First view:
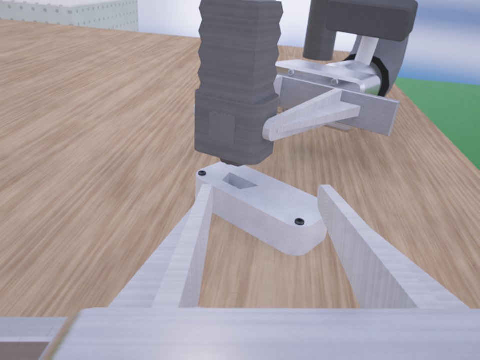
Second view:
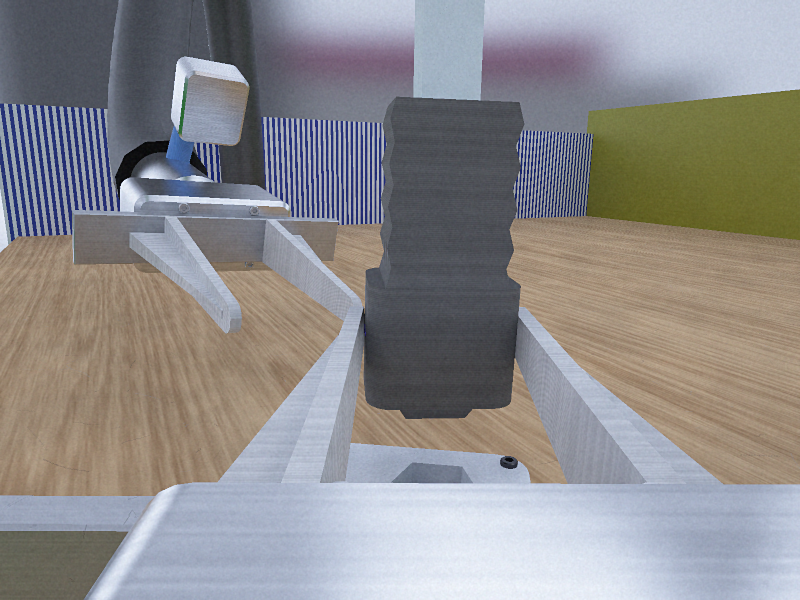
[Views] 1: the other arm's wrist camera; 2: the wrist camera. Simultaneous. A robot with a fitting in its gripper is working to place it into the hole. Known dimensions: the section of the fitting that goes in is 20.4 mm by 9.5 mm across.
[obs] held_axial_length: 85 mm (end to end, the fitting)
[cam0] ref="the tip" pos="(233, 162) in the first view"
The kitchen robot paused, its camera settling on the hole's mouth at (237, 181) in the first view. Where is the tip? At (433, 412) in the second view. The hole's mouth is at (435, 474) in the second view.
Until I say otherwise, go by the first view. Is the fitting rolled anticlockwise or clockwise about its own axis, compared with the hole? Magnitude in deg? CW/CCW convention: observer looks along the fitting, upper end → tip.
13° anticlockwise

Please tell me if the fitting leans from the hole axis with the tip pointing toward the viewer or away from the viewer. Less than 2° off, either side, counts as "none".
none

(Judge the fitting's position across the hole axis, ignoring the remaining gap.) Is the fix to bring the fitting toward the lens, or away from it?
Away from the lens, 6.5 mm.

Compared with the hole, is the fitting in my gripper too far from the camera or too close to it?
It's too close to the camera.

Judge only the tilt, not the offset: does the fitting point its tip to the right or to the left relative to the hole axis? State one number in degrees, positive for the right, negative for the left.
1
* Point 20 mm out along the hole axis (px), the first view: (239, 151)
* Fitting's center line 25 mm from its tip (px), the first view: (235, 120)
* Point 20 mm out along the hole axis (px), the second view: (437, 409)
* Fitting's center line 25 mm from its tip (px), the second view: (437, 329)
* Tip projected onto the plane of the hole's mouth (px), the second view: (431, 461)
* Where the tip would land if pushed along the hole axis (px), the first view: (231, 186)
